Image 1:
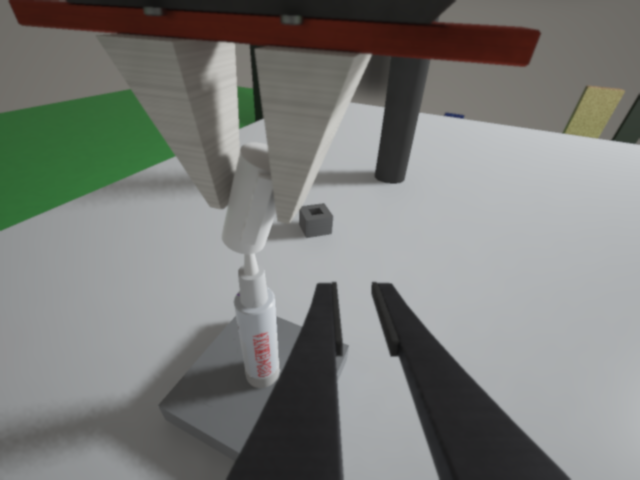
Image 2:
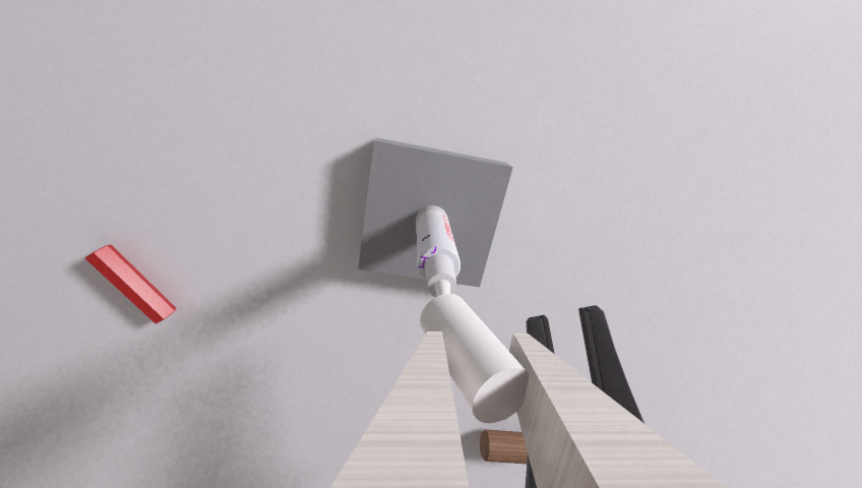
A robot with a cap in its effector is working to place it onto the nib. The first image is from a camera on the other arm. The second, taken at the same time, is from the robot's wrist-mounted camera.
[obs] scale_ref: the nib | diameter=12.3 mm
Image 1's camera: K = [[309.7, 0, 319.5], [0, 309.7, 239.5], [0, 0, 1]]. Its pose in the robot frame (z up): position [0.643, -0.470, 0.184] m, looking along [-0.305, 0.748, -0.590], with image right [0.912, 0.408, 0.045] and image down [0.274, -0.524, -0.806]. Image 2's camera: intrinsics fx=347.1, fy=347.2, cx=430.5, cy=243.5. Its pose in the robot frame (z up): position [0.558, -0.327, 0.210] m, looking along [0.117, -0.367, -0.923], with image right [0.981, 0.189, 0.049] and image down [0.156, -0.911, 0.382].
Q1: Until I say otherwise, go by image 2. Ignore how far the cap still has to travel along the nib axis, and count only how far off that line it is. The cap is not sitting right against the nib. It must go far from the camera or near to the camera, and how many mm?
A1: Near to the camera, by 1 mm.
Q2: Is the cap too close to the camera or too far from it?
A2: Too far
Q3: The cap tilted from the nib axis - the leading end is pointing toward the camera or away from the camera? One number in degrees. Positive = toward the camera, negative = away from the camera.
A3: +3
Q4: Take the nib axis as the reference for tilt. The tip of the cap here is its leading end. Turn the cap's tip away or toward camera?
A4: away
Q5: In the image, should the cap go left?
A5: No
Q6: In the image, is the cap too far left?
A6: Yes
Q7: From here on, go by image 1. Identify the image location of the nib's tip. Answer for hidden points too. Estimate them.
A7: (248, 250)
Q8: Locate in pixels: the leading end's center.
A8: (243, 239)
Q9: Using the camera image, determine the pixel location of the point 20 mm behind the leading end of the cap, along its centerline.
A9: (254, 198)
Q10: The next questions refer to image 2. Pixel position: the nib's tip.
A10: (444, 302)
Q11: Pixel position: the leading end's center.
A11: (443, 315)
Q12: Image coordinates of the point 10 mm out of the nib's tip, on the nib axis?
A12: (447, 318)
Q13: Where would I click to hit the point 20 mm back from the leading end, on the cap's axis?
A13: (470, 352)
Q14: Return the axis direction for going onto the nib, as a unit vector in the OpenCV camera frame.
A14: [-0.05, -0.38, 0.92]
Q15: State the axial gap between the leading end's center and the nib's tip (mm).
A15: 6
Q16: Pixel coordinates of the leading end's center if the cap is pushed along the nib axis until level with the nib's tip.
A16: (441, 305)
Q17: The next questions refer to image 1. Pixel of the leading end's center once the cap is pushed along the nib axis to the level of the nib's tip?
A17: (245, 251)
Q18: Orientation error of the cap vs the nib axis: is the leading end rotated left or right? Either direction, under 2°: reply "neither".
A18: Left
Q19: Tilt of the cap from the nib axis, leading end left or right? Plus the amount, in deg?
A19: 16° left
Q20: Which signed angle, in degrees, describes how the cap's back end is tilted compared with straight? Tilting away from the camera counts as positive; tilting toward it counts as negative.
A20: -9°
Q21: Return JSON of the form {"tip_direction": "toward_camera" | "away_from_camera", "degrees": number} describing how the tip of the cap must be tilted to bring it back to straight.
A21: {"tip_direction": "toward_camera", "degrees": 9}
